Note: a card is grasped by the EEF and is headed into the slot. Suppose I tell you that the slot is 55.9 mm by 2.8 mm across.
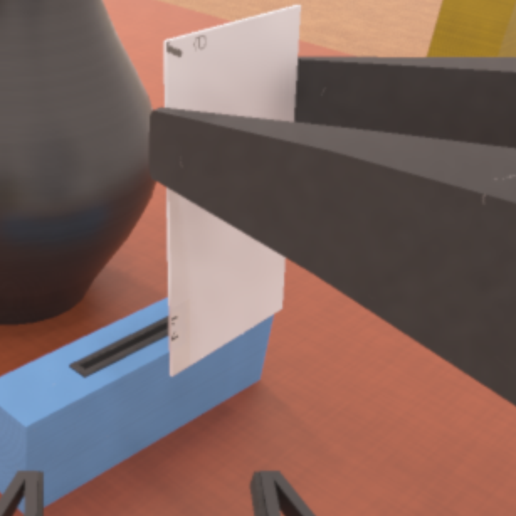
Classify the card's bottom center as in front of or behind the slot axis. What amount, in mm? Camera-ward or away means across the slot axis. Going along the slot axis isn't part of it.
in front, 22.4 mm
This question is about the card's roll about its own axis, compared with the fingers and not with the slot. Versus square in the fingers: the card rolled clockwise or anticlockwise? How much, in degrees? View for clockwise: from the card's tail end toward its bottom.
0°
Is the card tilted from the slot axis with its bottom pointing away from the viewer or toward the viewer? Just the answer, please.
toward
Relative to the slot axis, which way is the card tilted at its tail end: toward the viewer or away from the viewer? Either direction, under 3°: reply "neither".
away
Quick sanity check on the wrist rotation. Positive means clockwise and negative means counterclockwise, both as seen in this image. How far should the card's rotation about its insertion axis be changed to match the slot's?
5°
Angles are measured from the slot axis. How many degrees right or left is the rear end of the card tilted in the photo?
7° left.
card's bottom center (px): [229, 340]
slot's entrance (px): [145, 334]
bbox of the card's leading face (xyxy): [173, 310, 279, 375]
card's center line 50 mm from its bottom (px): [233, 171]
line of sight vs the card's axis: 63°
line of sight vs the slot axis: 56°
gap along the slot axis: 16.6 mm
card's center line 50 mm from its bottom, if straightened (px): [257, 180]
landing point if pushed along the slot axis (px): [221, 385]
